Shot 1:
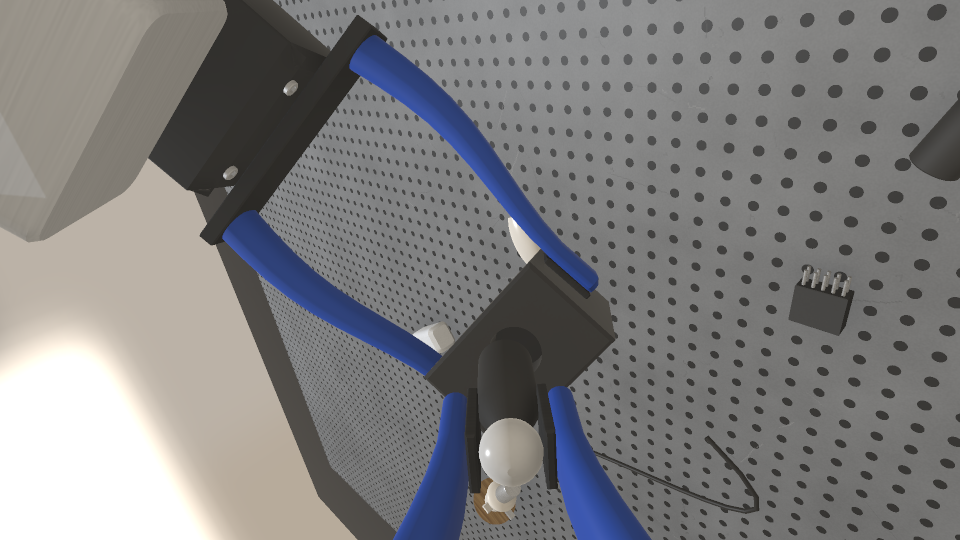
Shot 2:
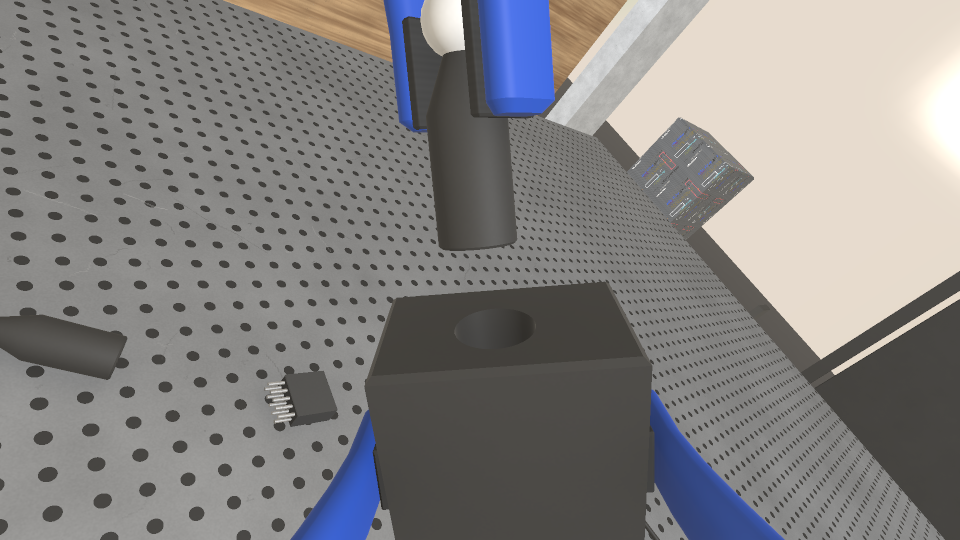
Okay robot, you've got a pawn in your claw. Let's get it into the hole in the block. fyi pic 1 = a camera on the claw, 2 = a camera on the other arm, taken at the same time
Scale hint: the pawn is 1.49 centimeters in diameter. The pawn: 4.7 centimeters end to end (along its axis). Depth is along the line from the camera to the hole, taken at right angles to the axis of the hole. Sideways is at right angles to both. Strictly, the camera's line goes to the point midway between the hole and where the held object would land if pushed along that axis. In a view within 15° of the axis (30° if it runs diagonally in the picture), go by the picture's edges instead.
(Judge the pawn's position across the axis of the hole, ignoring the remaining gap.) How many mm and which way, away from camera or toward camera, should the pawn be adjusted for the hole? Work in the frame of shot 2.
1.8 mm away from the camera.
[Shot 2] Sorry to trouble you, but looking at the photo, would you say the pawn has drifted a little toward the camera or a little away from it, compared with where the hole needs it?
toward
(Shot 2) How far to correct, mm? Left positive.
-1.9 mm
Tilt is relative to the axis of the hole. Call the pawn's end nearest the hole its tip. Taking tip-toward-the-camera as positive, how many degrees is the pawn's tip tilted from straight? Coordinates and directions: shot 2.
14 degrees
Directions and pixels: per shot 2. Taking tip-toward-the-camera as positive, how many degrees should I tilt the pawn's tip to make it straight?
-14 degrees
